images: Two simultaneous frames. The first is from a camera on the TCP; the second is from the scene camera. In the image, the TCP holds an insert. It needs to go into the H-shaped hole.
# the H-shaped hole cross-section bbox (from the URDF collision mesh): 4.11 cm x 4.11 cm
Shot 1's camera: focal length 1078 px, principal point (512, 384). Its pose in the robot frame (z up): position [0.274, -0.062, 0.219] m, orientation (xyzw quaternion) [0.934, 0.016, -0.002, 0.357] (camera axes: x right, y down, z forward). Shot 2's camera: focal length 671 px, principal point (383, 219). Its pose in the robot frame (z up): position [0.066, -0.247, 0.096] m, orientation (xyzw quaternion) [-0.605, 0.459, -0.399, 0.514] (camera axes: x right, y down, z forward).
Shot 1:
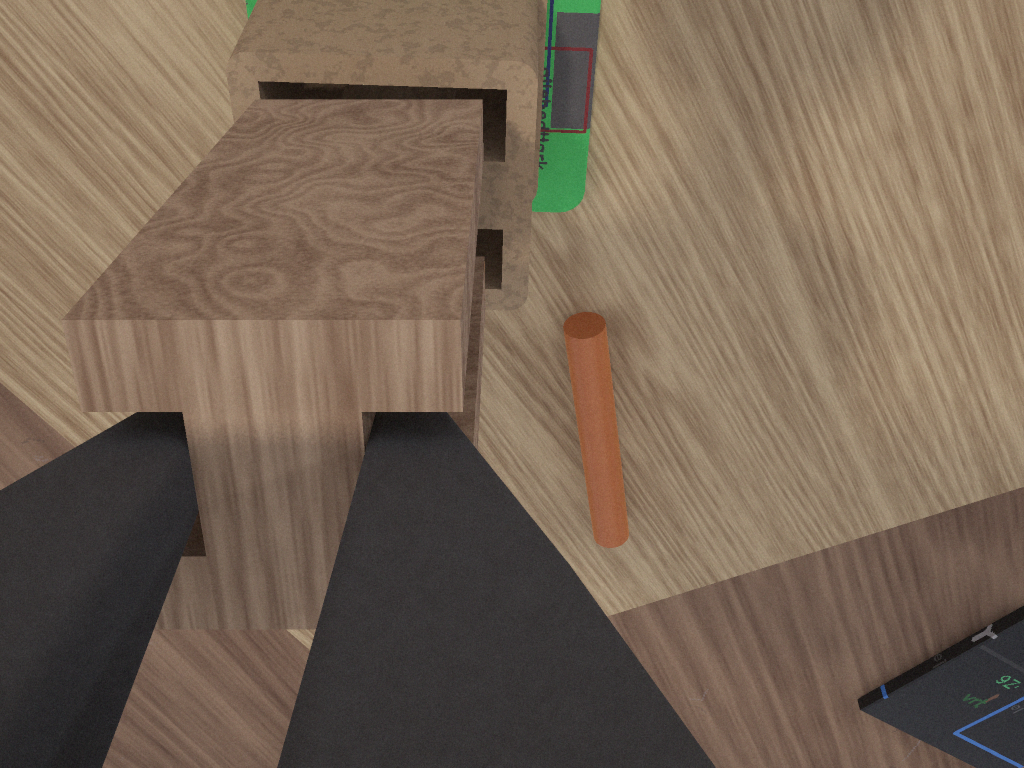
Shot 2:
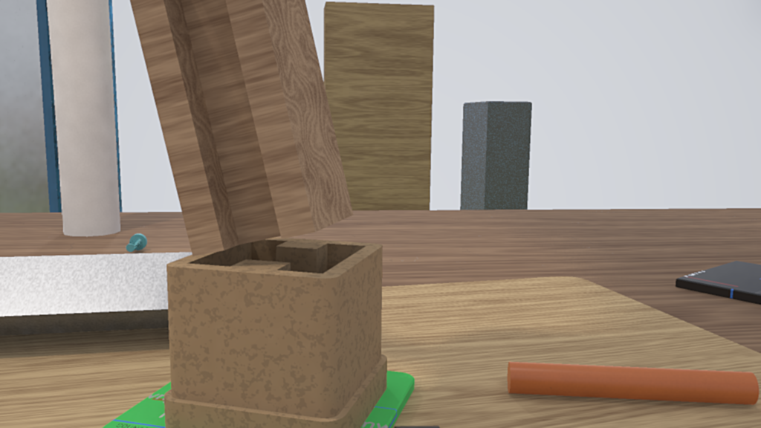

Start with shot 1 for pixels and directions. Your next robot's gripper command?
Swing the insert's back end 2° right and 14° away from the camera, pivoting on its tip. Move the insert 1.7 mm right. Then slide it straight in.
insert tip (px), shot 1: (375, 208)
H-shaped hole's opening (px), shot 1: (388, 192)
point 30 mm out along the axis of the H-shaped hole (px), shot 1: (369, 294)
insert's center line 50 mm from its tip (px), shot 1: (333, 332)
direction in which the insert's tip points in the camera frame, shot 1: [0.00, -0.47, 0.88]
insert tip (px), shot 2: (278, 234)
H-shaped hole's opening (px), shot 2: (282, 254)
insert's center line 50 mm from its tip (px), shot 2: (240, 70)
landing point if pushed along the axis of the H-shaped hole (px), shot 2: (278, 254)
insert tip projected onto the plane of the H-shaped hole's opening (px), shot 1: (379, 189)
